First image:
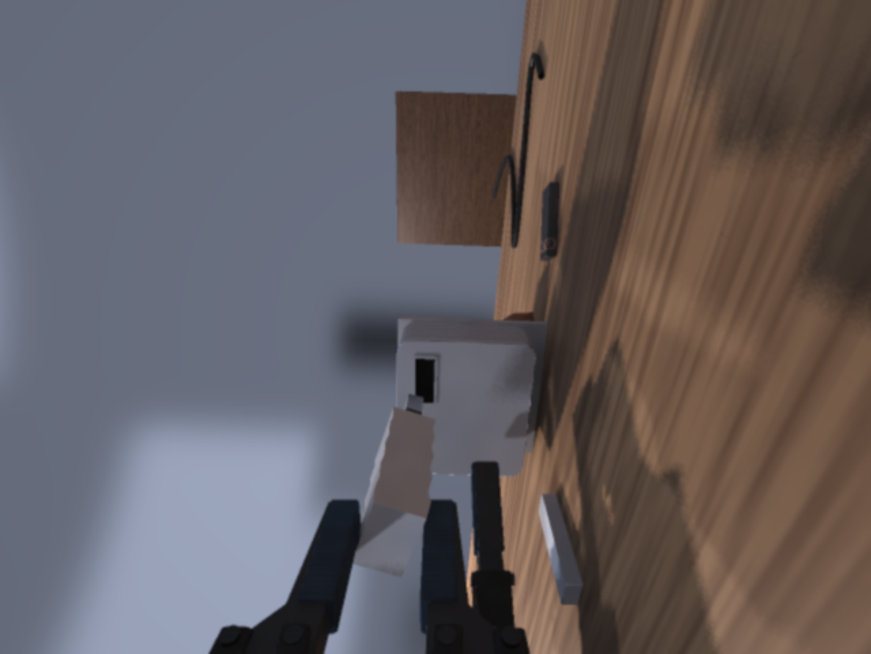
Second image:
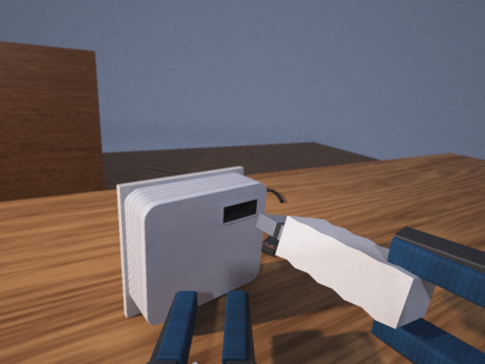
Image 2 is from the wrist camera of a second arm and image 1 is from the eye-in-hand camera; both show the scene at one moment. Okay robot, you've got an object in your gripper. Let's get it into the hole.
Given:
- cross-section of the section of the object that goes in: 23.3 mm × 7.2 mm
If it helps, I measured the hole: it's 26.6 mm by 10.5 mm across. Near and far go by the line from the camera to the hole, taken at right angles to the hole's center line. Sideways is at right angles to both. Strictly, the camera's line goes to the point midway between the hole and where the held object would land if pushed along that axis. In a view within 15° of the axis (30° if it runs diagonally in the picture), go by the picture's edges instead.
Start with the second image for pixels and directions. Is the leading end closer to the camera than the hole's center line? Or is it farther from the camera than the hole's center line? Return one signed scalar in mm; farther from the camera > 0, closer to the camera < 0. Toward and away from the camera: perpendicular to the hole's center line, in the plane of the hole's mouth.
-6
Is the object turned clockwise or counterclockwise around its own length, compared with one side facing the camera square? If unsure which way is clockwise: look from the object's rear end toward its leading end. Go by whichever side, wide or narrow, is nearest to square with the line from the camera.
Counterclockwise
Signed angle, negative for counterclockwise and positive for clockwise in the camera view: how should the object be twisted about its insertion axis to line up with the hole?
-17°
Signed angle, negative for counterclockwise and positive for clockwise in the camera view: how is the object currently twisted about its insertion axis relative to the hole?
17°
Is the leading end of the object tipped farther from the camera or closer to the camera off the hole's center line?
Farther
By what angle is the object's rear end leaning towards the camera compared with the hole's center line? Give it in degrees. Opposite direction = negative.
+2
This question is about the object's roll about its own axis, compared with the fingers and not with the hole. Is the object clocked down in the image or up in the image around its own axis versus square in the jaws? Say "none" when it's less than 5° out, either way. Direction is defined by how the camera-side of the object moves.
Up
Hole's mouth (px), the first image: (424, 381)
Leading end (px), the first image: (409, 414)
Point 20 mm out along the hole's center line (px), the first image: (423, 399)
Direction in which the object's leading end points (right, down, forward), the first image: [0.04, -0.37, 0.93]
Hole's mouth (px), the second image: (240, 210)
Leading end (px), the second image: (272, 220)
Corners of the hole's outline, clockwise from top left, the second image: (223, 207), (257, 198), (256, 213), (223, 223)
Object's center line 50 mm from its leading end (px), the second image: (356, 265)
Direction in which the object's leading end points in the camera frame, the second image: [-0.61, -0.25, 0.75]
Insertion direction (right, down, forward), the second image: [-0.63, -0.26, 0.73]
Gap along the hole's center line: 30 mm
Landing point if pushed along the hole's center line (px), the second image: (237, 202)
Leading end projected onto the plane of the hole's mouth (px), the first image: (413, 385)
